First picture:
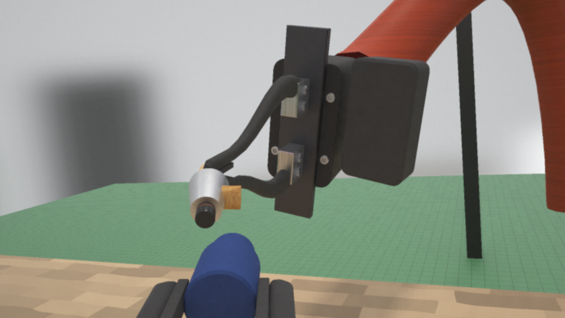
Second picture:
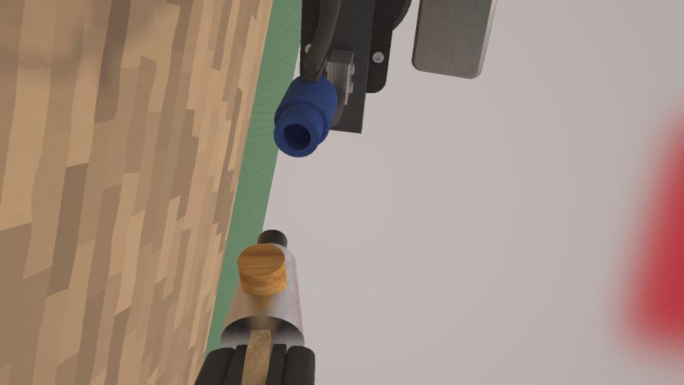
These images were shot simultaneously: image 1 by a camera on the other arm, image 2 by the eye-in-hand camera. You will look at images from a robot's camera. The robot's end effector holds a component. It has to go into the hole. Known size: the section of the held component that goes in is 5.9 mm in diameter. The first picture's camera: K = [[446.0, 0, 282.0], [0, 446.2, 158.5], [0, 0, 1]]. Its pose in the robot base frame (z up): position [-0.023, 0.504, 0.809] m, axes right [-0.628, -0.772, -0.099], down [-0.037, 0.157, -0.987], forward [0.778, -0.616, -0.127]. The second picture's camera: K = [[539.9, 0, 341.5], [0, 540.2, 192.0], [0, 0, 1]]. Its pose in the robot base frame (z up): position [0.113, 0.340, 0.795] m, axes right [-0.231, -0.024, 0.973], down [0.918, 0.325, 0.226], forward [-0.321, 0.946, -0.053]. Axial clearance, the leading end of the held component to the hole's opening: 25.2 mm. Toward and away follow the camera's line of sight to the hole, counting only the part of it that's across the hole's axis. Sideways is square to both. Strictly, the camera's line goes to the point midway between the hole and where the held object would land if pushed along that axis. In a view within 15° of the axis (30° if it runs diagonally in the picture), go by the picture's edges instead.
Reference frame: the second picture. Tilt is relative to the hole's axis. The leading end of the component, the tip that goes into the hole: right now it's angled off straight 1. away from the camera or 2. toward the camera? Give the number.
2
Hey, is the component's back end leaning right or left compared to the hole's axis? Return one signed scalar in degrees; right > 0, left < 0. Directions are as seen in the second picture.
10
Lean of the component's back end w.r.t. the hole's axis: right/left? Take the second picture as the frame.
Right
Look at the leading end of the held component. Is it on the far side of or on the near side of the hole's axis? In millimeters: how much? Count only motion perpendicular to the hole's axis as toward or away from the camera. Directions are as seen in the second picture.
Far side, 9.9 mm
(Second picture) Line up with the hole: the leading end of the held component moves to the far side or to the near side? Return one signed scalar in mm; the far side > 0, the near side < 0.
-9.9
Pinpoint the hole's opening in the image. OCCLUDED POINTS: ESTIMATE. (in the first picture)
x=232, y=254
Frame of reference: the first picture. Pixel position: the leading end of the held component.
x=205, y=219
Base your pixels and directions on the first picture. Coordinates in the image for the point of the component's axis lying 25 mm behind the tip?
x=209, y=186
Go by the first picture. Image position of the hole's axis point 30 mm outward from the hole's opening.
x=242, y=214
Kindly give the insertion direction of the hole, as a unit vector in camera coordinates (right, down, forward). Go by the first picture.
[0.01, 0.18, -0.98]
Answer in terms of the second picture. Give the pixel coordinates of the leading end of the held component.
x=272, y=239
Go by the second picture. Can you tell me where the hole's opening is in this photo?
x=296, y=137
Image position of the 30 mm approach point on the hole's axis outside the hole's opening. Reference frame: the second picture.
x=266, y=209
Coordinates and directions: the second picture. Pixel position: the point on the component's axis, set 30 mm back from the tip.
x=259, y=372
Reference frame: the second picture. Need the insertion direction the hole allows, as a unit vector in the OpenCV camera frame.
[0.11, -0.53, 0.84]
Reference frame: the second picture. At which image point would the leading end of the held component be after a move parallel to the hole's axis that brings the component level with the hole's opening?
x=295, y=176
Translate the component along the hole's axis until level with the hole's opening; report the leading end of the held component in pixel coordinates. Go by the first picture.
x=188, y=254
